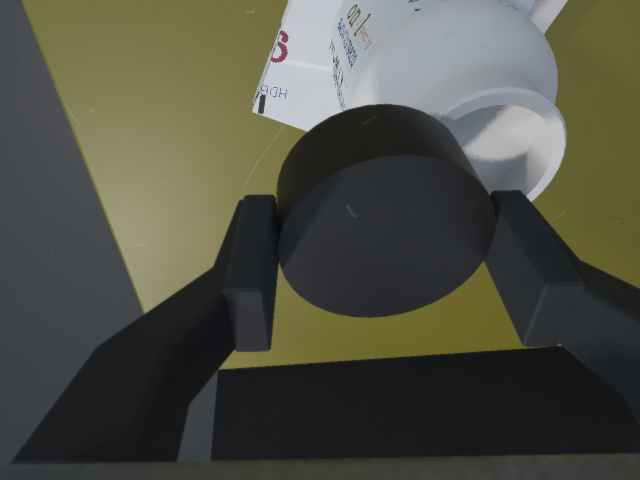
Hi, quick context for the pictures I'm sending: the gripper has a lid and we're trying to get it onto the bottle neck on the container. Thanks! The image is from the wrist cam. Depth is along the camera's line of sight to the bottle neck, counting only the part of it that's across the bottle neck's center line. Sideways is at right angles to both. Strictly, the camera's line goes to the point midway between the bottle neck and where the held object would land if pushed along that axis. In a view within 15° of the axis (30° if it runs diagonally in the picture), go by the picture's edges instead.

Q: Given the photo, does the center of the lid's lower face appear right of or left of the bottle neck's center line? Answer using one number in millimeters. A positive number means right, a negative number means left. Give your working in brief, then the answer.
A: Leading end at [370, 192], bottle neck at [483, 168]
Gap along the axis ≈ 5.1 mm
Pushed straight on, it lands at [367, 180]
Its miss has a component of 111.1 px left
Scale that way ≈ 3.89 px/mm
Offset = 111.1 / 3.89 = 28.6 mm
So: -28.6
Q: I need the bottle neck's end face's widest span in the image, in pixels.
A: 171
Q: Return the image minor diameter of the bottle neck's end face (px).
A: 121
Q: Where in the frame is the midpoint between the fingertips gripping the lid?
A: [380, 222]
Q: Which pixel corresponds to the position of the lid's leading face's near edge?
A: [327, 117]
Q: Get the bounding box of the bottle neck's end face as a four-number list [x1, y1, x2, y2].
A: [406, 92, 564, 228]
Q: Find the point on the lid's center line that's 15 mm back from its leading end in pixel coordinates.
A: [381, 229]
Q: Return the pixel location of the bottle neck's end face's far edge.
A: [501, 219]
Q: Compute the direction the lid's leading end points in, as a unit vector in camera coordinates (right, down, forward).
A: [-0.09, -0.68, 0.73]
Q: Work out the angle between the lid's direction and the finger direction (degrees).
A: 7
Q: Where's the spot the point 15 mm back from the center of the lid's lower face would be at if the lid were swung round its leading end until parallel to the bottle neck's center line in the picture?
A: [381, 229]
